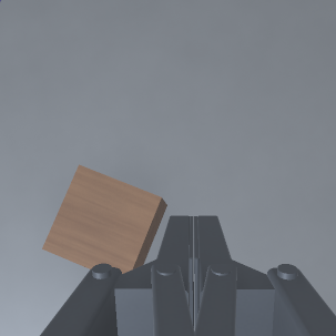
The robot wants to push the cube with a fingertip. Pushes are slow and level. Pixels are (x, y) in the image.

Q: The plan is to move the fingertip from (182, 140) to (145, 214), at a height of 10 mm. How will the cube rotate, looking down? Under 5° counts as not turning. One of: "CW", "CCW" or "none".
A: CW
